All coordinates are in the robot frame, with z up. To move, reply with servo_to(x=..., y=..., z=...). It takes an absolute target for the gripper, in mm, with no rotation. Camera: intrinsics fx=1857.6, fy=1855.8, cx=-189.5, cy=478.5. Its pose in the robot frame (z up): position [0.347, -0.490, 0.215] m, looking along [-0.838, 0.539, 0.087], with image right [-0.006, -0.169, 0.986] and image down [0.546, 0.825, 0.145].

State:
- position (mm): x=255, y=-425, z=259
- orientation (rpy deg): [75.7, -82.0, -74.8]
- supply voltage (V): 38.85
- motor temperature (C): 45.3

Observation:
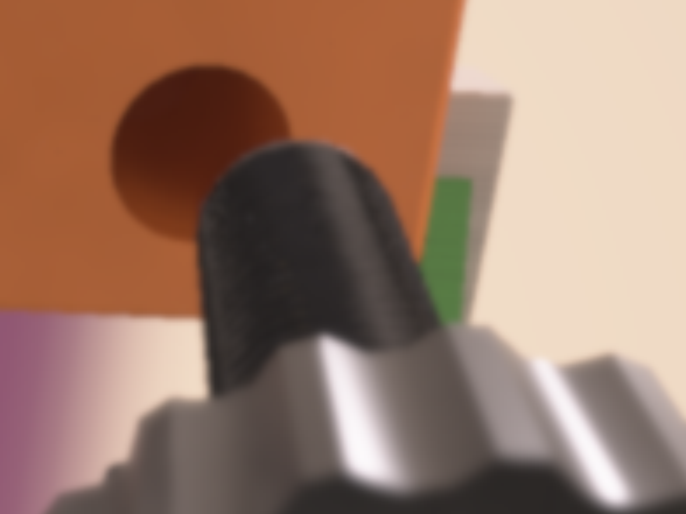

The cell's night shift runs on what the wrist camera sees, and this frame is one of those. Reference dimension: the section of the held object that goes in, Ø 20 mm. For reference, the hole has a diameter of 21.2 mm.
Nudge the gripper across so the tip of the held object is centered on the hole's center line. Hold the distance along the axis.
servo_to(x=255, y=-425, z=254)
